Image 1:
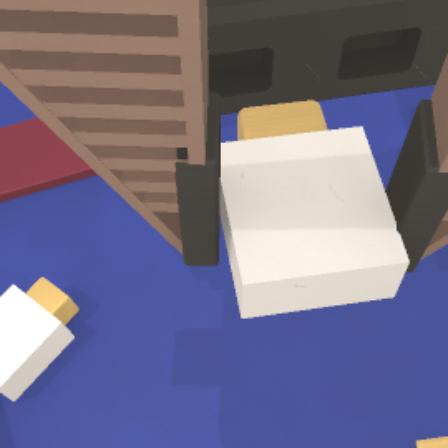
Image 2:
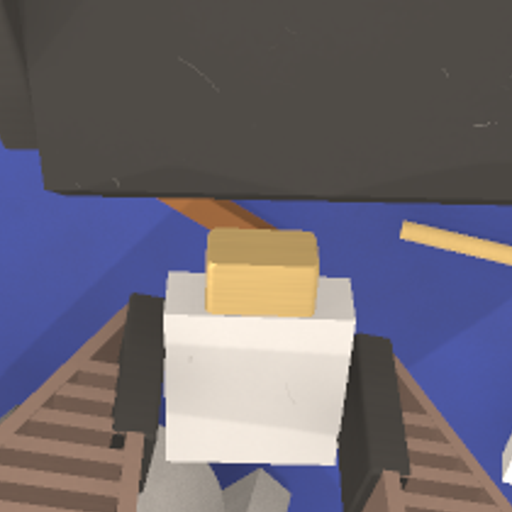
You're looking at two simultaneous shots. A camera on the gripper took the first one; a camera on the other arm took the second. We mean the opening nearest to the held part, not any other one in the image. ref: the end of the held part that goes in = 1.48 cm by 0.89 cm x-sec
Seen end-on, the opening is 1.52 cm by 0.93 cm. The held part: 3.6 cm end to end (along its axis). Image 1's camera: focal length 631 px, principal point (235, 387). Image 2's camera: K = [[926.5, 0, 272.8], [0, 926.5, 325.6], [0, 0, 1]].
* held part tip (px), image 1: (276, 123)
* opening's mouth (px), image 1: (233, 74)
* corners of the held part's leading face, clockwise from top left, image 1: (238, 108), (318, 99), (312, 137), (238, 146)
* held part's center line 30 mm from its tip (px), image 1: (313, 258)
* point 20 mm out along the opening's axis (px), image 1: (255, 152)
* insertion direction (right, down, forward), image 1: [-0.20, -0.89, 0.42]
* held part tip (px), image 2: (262, 247)
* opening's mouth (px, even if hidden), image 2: (221, 156)
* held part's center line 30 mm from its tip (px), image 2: (252, 411)
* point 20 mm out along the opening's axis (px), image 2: (222, 288)
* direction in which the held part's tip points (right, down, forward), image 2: [0.06, -0.78, -0.63]
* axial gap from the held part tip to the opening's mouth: 13.4 mm
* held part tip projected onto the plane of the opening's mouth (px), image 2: (265, 155)
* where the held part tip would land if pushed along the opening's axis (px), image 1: (261, 72)
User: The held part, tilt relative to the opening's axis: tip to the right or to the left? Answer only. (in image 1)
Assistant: right
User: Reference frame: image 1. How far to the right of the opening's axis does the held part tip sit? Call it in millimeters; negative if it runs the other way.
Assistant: 5.0
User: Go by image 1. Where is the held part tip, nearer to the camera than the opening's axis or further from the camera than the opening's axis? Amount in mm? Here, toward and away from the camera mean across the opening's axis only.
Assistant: further, 1.8 mm
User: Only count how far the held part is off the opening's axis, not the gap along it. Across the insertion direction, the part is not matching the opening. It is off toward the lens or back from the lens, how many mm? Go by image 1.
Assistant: Back from the lens, 1.8 mm.
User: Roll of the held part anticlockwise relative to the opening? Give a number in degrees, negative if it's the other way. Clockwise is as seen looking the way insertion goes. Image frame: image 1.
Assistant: -1
